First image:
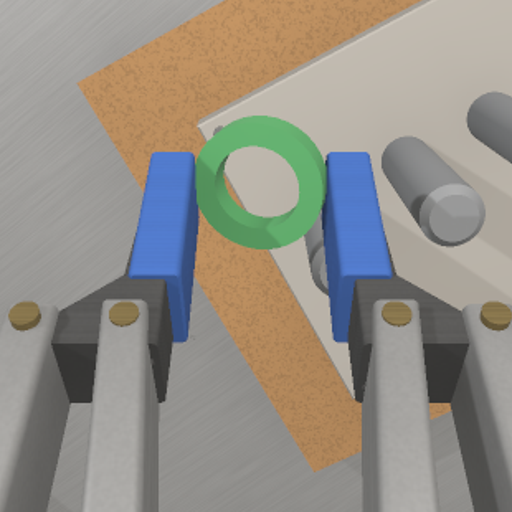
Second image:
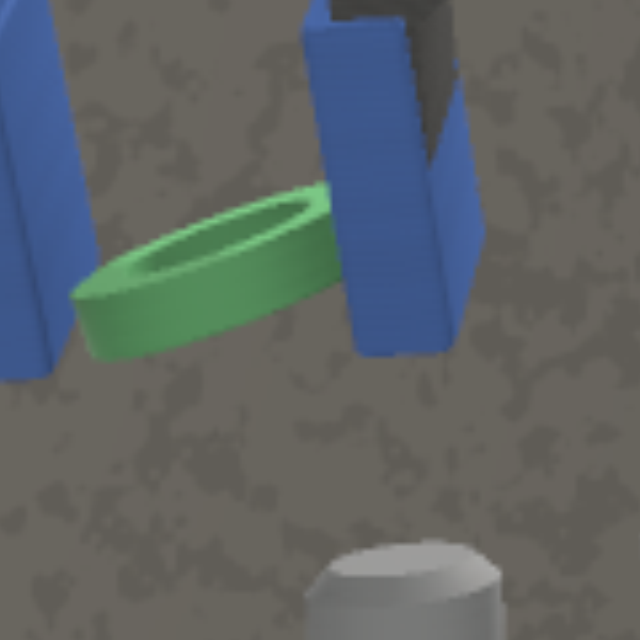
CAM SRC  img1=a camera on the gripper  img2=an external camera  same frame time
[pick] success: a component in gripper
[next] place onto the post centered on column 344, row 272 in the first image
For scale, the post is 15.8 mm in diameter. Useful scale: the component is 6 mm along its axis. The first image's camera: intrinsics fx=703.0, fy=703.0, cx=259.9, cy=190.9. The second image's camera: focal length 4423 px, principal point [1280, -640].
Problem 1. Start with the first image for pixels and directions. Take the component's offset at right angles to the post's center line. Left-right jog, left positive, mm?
-13 mm

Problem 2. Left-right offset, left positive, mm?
13 mm

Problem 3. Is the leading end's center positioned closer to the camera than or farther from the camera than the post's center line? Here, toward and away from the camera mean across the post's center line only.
closer

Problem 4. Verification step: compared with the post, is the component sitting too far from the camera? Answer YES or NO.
NO

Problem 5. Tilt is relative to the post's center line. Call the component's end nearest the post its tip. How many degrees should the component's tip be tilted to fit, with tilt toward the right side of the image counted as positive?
-16°
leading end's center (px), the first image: [264, 178]
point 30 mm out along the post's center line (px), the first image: [362, 331]
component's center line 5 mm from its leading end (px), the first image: [257, 186]
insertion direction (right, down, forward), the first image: [-0.01, -0.29, 0.96]
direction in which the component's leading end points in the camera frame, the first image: [0.25, -0.35, 0.90]
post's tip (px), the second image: [402, 559]
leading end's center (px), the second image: [239, 301]
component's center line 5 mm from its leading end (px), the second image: [221, 248]
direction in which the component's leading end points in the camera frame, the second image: [0.32, 0.95, 0.03]
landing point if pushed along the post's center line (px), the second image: [250, 497]
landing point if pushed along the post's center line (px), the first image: [263, 158]

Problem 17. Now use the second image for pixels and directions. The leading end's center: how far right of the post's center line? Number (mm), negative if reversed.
-12

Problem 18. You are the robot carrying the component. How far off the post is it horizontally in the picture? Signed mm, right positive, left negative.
-12 mm
